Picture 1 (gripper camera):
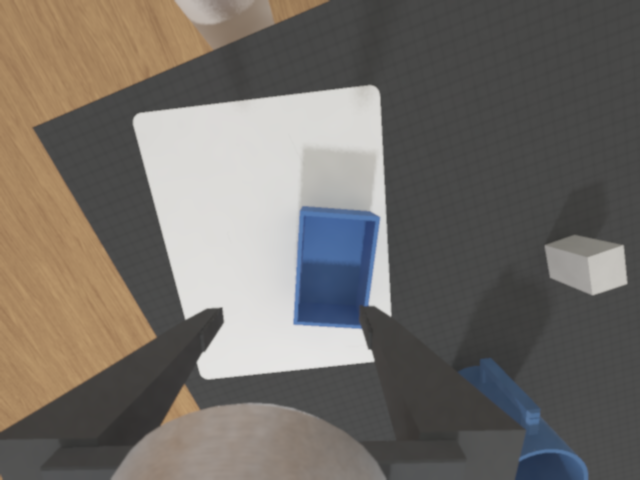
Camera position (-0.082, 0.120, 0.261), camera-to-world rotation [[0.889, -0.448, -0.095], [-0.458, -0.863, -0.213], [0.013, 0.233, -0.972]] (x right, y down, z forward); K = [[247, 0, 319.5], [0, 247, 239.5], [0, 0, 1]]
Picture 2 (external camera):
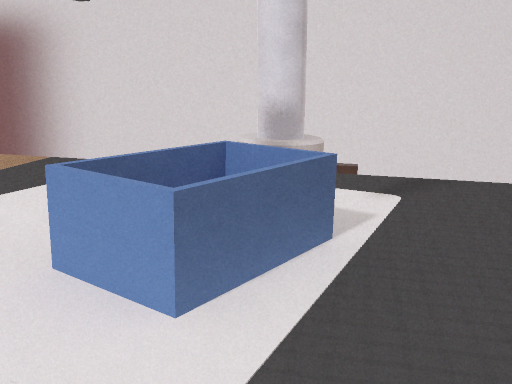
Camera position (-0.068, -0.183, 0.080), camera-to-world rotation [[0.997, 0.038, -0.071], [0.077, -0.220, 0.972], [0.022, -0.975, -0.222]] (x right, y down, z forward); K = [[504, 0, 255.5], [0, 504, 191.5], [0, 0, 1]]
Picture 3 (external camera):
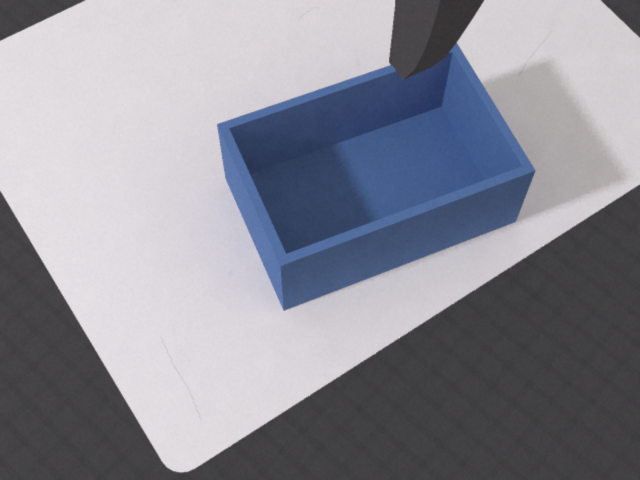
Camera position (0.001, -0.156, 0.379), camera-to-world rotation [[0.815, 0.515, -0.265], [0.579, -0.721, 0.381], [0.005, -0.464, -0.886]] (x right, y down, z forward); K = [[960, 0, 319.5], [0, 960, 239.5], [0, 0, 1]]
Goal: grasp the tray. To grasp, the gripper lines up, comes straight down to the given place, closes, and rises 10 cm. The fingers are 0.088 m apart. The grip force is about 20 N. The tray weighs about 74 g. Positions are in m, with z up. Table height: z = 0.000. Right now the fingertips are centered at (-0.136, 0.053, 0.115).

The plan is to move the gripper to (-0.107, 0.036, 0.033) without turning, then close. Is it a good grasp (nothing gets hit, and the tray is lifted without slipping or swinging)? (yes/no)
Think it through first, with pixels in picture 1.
Open fingertips: (288, 271) and (378, 270)
Their height above the table: 0.033 m
Way in: clear.
The fingers overlap it by 0.011 m from their tips.
Width at the pads: 0.072 m
Once gripped, the pads press on it about 5° from head-on.
Weight: about 74 g
Center of mass: (332, 264), 0.001 m horizontally from the middle of where it's gripped
The pads can hold that.
Answer: yes

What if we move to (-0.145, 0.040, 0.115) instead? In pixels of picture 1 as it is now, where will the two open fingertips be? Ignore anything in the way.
(221, 335) and (353, 333)

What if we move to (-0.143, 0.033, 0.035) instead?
(258, 290) and (347, 289)

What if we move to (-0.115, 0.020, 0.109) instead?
(278, 335) and (403, 333)

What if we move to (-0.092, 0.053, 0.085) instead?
(288, 268) and (405, 267)
